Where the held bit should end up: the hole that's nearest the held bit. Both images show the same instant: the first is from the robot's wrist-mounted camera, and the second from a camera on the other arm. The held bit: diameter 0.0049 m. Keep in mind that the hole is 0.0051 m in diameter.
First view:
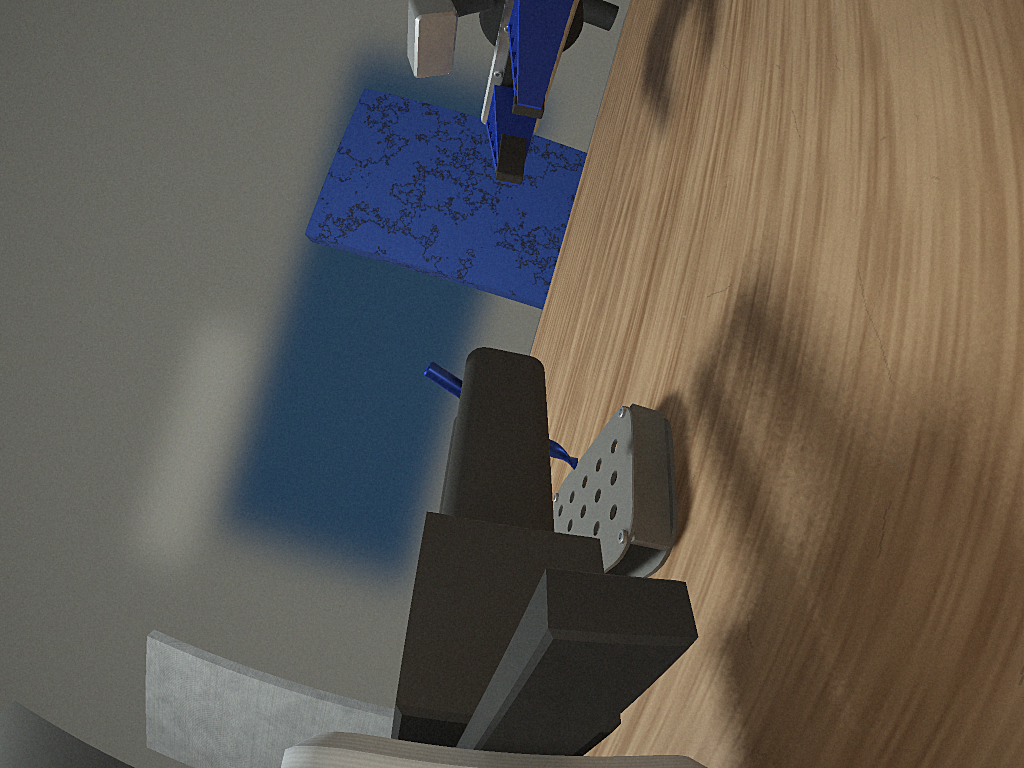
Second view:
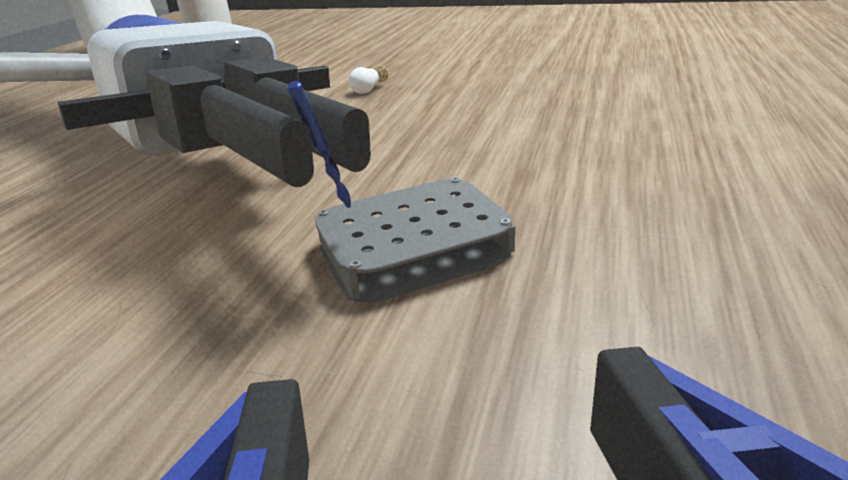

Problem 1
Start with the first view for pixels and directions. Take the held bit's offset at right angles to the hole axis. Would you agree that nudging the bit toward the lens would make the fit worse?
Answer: Yes
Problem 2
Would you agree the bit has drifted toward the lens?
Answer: Yes
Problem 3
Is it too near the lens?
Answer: Yes
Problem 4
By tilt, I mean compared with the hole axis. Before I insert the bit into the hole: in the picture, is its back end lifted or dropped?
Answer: Lifted
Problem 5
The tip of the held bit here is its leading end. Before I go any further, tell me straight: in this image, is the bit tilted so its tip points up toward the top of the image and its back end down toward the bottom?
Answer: No
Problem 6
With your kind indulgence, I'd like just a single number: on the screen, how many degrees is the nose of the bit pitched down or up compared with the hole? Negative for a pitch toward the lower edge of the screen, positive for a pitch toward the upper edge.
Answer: -16°
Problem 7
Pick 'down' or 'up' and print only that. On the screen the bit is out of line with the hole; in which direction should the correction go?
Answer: down
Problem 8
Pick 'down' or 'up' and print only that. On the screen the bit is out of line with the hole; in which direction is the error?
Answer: up
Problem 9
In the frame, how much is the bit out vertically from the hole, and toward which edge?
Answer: 1 mm, toward the top edge
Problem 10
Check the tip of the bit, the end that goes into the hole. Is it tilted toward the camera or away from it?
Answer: Away from it
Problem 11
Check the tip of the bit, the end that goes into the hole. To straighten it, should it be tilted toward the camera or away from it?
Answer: Toward the camera
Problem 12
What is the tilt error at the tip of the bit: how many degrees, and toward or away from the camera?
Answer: 7° away from the camera
